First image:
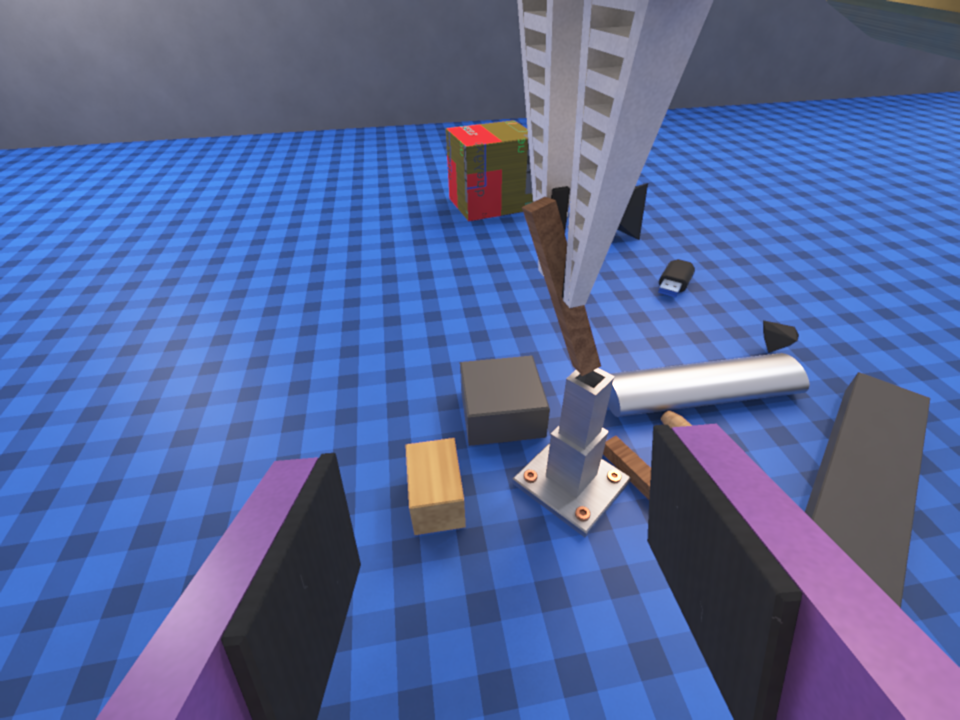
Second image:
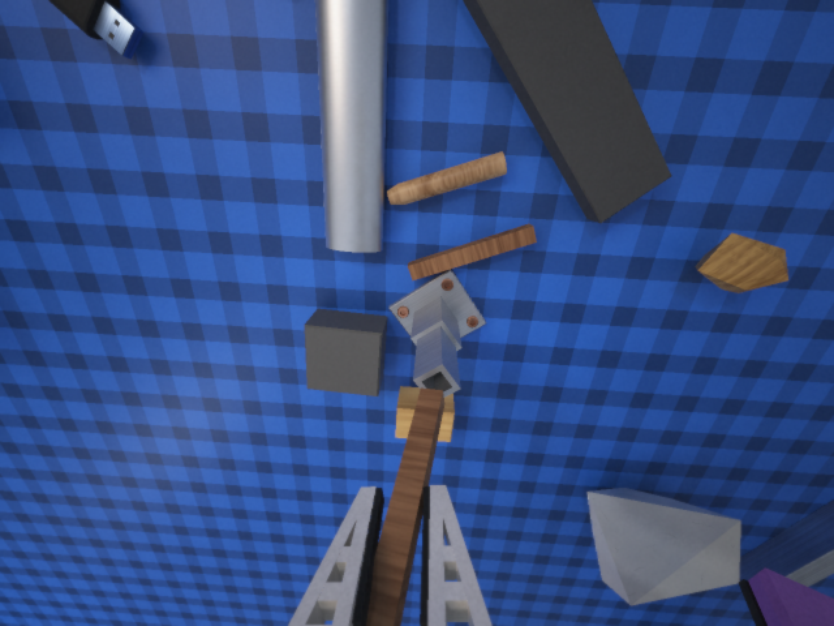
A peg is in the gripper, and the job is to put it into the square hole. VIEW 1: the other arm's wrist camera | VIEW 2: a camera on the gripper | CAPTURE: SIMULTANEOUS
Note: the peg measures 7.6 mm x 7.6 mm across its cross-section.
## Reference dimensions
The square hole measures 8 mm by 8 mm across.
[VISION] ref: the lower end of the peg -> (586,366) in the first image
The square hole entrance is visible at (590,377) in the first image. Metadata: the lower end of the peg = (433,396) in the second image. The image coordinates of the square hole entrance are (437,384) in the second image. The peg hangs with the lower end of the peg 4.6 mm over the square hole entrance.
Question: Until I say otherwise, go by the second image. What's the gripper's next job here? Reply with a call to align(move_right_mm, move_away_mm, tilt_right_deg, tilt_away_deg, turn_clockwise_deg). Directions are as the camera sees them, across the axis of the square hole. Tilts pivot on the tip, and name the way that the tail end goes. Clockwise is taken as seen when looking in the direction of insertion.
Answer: align(1.4, -1.4, 11, -18, -29)
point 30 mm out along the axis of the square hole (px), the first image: (603,307)
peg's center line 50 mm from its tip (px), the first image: (547,235)
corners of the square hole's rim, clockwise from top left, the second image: (421,381), (440,371), (452,387), (433,397)
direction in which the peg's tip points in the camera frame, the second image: [0.23, -0.65, 0.72]
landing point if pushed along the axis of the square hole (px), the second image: (433,387)
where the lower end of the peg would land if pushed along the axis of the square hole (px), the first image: (584,375)
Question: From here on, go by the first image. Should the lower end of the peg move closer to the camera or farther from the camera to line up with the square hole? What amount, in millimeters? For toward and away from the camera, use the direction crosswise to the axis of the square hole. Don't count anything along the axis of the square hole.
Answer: closer, 0.5 mm
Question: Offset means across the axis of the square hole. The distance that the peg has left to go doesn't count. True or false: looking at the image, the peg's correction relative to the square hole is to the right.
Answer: True
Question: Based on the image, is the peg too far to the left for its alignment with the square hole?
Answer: Yes
